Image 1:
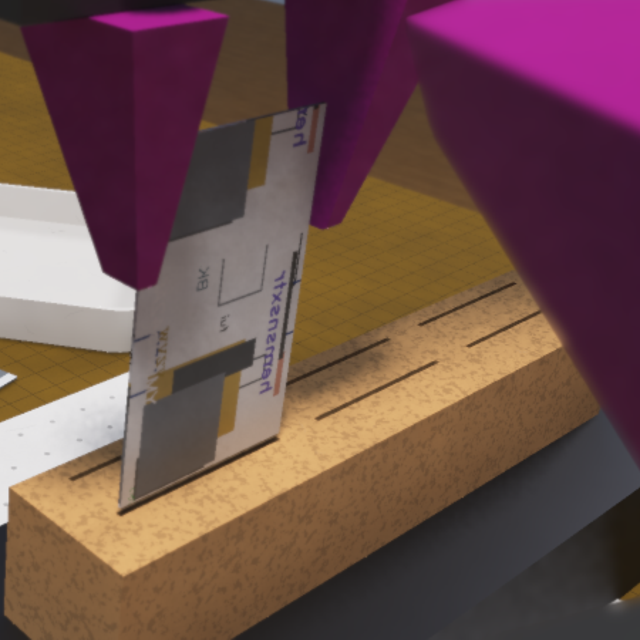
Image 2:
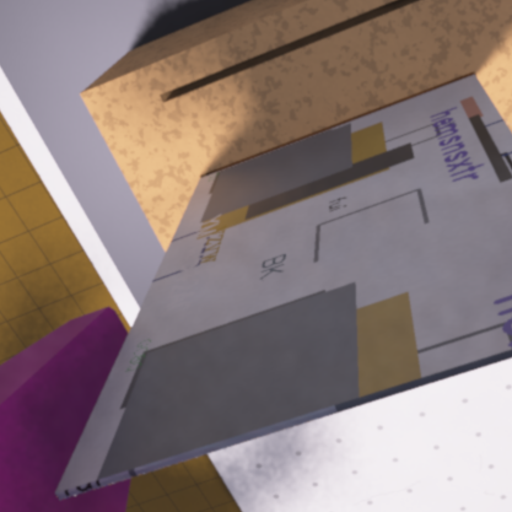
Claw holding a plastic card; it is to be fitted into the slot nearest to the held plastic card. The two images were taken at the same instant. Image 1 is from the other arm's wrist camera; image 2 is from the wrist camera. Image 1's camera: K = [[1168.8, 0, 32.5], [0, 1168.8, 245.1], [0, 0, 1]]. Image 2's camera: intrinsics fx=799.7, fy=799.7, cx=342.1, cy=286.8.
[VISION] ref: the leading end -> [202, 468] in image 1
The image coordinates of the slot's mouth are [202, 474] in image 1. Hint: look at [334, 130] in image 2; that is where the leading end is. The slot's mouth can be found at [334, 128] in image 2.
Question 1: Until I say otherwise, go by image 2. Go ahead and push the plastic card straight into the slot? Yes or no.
Yes. It's lined up and straight, so guide it straight in.
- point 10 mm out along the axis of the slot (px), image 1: [206, 438]
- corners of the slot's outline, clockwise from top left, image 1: [118, 511], [273, 437], [278, 440], [123, 515]
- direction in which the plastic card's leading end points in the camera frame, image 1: [-0.04, 0.92, 0.40]
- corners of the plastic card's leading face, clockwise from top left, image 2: [206, 175], [467, 76], [468, 81], [208, 179]
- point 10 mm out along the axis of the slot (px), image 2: [334, 145]
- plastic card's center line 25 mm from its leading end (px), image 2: [332, 176]
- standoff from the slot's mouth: 2 mm
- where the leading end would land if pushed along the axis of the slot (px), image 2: [334, 127]
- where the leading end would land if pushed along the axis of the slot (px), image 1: [202, 473]
